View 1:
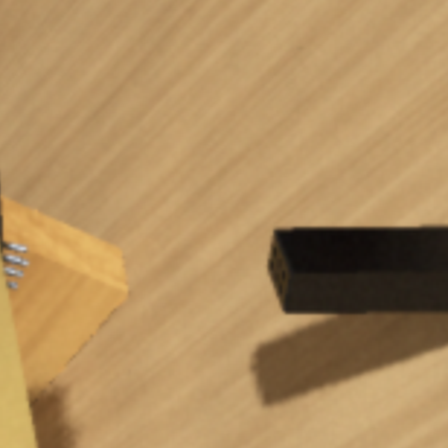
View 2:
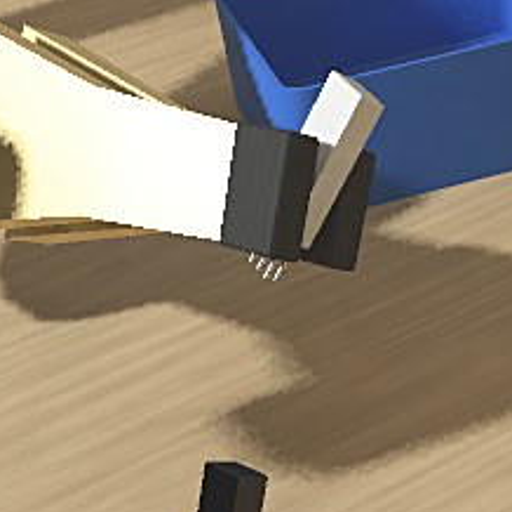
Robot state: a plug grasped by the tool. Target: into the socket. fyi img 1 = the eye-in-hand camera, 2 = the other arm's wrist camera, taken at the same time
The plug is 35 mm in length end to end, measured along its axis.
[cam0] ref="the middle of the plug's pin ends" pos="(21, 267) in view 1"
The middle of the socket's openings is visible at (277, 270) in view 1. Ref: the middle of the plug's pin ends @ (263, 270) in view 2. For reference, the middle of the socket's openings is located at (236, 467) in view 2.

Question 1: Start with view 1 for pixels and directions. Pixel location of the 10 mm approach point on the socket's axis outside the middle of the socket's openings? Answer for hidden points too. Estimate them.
(208, 271)
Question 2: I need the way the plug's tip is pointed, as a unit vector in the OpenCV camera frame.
[0.94, 0.13, -0.30]
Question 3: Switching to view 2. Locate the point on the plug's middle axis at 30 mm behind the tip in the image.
(344, 115)
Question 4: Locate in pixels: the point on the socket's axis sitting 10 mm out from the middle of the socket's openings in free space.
(245, 416)
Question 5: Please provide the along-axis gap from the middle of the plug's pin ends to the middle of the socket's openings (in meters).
0.0368 m
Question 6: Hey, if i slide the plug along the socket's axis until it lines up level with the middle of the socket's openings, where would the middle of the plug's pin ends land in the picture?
(231, 467)
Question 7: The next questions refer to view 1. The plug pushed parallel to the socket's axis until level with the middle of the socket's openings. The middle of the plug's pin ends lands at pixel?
(279, 264)
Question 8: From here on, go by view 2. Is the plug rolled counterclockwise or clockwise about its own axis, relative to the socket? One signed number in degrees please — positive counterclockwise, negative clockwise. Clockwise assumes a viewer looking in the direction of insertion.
-1
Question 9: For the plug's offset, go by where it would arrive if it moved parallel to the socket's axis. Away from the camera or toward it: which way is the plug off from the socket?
toward
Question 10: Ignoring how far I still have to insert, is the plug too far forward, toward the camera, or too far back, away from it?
It's too far forward.
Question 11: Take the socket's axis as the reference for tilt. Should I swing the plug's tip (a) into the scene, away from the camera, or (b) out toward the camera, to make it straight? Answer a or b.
b
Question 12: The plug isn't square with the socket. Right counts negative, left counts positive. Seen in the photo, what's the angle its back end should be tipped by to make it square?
18°
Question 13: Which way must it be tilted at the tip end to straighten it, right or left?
right
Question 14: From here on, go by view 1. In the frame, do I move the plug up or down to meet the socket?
down
